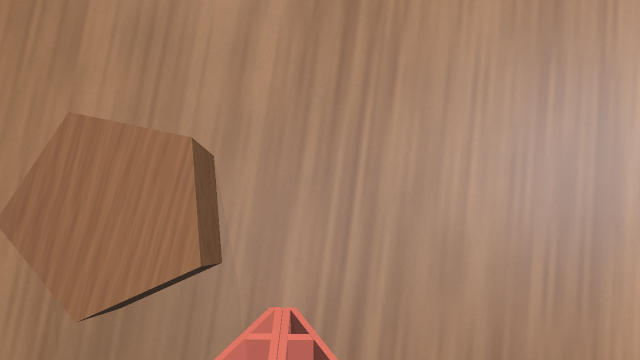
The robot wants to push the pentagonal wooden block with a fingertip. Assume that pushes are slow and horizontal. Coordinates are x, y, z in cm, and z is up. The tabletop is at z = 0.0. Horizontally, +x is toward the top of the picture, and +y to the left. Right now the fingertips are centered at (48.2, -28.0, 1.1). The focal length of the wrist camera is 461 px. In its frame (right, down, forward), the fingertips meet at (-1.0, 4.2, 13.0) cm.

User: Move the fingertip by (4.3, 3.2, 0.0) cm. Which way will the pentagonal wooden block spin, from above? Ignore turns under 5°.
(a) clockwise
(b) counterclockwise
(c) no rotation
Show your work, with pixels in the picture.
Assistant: The push goes from (283, 329) to (176, 178).
In the picture, it goes mostly up.
The center of mass is at (127, 213).
The push's line passes right of the center of mass.
Pushing up, right of the center of mass, turns it counterclockwise.
Answer: b

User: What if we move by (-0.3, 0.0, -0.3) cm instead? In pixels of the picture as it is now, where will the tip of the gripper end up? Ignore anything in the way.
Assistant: (284, 339)
